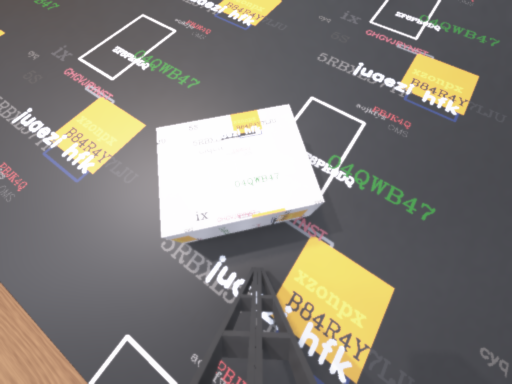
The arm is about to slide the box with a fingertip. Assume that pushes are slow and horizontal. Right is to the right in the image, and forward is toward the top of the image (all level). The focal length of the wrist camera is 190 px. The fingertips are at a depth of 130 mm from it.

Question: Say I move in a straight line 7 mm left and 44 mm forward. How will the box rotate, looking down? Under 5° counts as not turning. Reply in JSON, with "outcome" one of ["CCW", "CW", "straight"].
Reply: {"outcome": "straight"}
